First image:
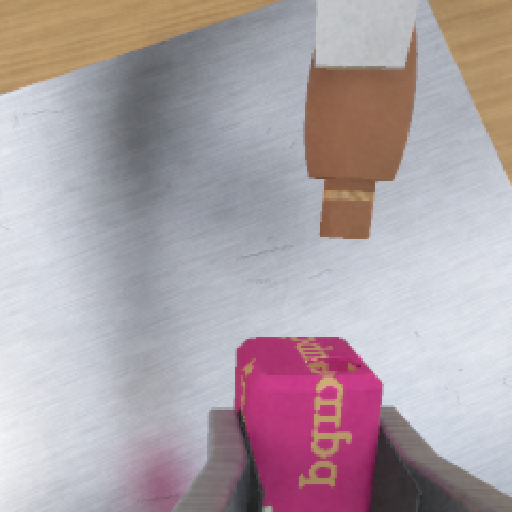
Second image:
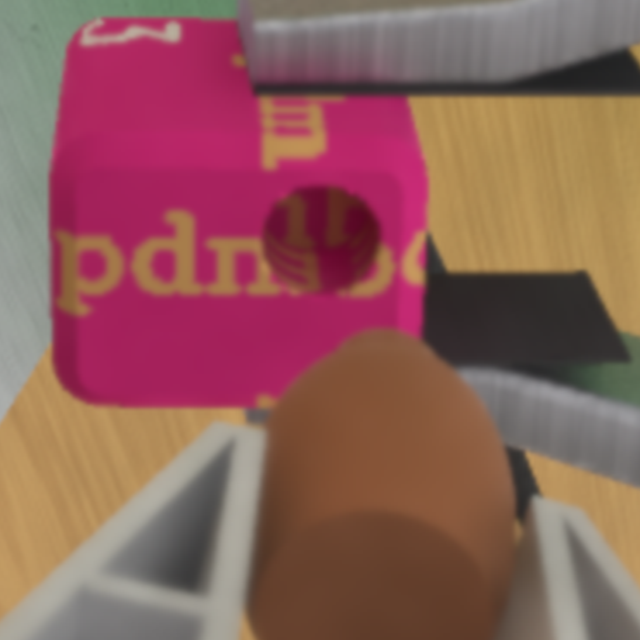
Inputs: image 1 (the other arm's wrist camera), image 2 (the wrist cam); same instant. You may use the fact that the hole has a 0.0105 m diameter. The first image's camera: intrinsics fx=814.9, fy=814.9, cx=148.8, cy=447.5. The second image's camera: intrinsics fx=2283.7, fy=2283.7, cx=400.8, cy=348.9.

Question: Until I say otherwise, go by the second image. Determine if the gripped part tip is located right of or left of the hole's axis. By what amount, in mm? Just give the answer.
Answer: Right, 3.3 mm
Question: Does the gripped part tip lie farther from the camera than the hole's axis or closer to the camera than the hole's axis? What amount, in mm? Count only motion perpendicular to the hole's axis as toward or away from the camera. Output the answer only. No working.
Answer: Farther, 1.2 mm
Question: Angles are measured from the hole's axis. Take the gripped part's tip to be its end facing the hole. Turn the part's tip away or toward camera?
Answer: toward
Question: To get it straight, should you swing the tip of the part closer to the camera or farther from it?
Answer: closer
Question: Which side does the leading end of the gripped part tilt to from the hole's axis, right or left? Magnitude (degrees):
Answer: Right, 5.1 degrees
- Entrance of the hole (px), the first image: (332, 364)
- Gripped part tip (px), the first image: (344, 237)
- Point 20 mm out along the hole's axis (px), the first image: (340, 264)
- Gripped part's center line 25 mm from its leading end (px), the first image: (360, 92)
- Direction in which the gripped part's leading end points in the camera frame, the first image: [-0.05, 0.96, 0.29]
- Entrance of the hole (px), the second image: (320, 241)
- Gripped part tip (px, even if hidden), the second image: (383, 380)
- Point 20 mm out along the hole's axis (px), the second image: (334, 341)
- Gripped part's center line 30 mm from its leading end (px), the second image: (375, 564)
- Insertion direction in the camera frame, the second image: [-0.09, -0.44, 0.89]
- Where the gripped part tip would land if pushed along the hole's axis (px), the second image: (360, 248)
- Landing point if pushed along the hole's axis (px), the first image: (333, 369)
